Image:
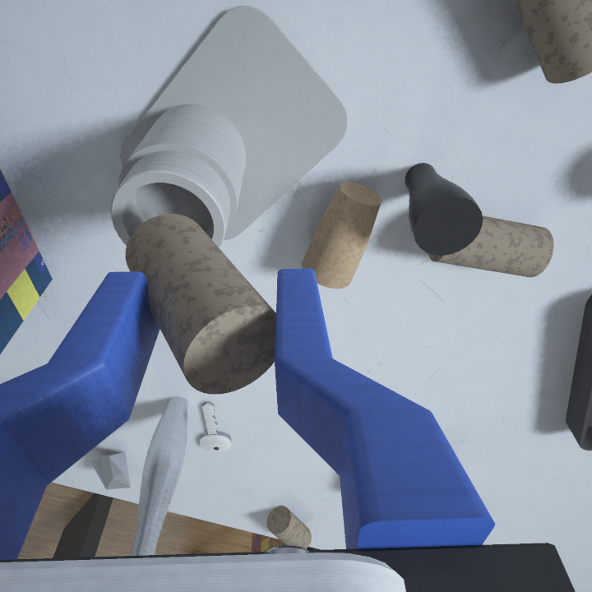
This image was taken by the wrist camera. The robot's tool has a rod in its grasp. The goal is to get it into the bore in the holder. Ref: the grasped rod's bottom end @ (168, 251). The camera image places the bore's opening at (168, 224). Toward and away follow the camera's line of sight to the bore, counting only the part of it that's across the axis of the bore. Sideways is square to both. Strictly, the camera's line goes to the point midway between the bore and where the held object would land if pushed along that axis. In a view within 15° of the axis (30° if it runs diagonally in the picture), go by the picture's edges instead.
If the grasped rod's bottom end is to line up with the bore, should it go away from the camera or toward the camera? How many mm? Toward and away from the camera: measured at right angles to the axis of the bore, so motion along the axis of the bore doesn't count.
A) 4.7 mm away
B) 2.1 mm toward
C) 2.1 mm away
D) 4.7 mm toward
B

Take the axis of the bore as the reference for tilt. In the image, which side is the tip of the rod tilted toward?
Left

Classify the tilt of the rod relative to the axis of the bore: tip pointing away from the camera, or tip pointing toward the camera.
away

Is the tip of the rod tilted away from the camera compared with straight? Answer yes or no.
yes

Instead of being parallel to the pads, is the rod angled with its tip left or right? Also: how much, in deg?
left, 30 degrees
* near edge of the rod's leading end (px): (177, 214)
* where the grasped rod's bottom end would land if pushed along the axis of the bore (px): (175, 233)
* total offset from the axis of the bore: 3.3 mm
